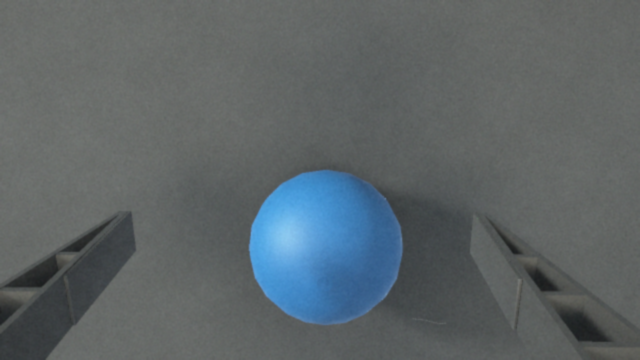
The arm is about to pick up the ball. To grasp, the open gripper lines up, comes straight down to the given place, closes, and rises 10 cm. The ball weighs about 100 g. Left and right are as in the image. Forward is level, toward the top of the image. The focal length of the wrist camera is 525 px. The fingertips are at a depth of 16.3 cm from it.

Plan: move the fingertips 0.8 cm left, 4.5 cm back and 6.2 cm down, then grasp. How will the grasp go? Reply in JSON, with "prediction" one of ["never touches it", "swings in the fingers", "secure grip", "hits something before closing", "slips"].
{"prediction": "secure grip"}

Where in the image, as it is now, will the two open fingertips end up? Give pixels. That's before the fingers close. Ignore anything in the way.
(176, 266) and (409, 267)

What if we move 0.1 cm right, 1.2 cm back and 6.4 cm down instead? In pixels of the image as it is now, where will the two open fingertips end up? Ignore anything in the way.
(193, 196) and (435, 197)

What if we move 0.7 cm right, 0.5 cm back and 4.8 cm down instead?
(196, 194) and (459, 194)
